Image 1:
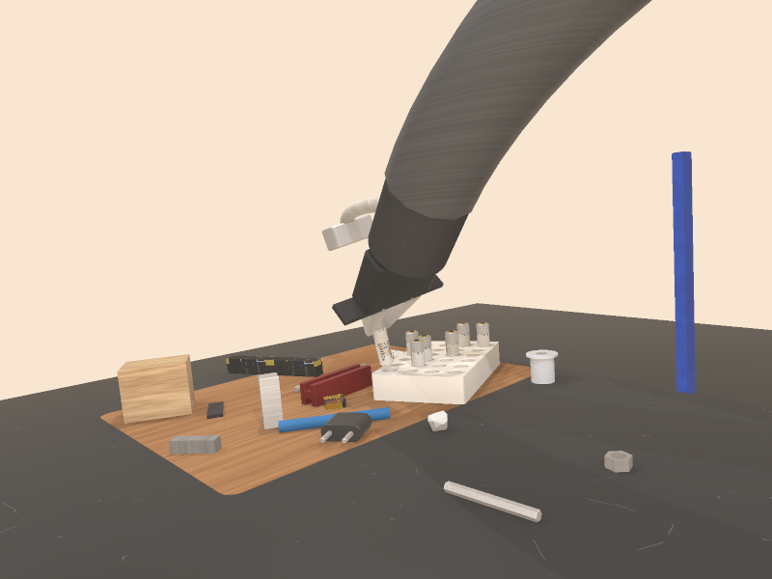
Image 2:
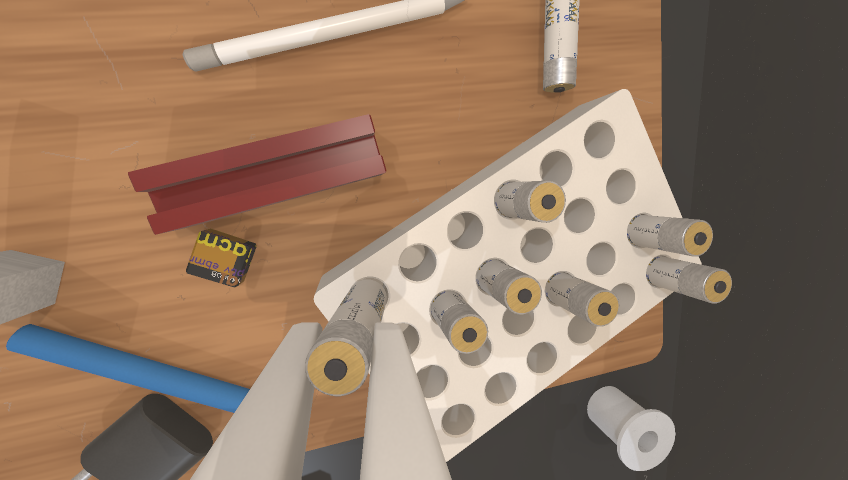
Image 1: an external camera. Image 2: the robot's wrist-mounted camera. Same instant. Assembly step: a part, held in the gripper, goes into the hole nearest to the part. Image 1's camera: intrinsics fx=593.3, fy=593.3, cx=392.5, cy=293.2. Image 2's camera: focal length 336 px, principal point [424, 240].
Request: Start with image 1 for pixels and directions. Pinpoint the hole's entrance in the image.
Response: [389, 370]

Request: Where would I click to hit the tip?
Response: [387, 363]

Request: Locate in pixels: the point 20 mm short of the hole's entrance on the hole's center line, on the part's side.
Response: [387, 351]

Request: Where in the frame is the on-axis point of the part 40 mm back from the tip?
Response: [378, 326]

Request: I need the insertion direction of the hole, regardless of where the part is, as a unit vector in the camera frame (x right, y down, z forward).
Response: [0.08, 0.99, 0.12]

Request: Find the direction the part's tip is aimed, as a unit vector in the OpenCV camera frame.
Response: [0.22, 0.95, 0.22]

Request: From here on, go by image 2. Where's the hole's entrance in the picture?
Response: [369, 296]

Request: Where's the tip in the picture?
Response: [367, 297]

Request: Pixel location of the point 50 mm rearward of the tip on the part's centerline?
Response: [336, 368]

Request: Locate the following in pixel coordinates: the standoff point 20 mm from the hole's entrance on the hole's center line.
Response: [372, 315]

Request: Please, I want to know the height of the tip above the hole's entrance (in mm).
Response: 7.2 mm

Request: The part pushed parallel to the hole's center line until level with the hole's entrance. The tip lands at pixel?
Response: [366, 292]

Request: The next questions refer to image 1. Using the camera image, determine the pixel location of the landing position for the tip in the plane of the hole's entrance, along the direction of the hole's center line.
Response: [387, 369]

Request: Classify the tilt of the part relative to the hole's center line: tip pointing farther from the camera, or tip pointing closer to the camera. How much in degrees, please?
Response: Farther, 6°

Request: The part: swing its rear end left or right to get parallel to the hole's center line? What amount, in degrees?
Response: Right, 8°

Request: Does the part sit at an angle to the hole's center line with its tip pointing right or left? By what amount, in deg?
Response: Right, 8°

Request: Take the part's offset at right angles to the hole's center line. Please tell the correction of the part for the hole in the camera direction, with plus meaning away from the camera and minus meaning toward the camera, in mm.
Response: -1.2 mm

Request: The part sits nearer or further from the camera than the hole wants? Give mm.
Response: Further, 1.2 mm.
